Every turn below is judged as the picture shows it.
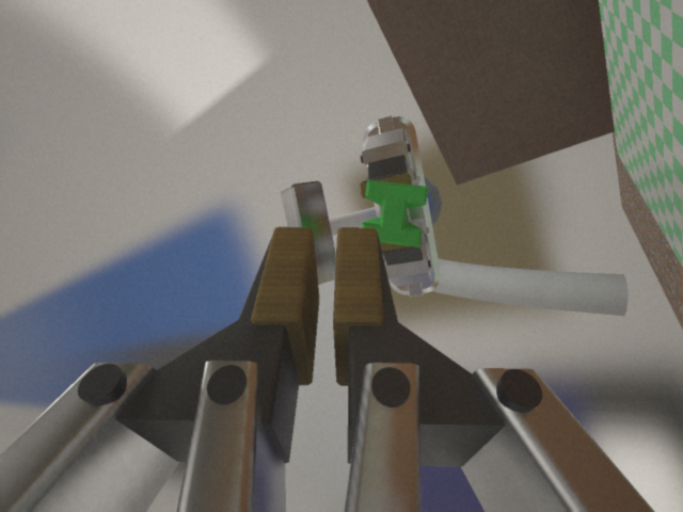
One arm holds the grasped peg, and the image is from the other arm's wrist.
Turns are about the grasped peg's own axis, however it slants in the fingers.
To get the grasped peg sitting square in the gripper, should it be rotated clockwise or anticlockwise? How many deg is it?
Anticlockwise, 18.1°
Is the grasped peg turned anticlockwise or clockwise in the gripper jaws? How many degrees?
Clockwise, 18.1°
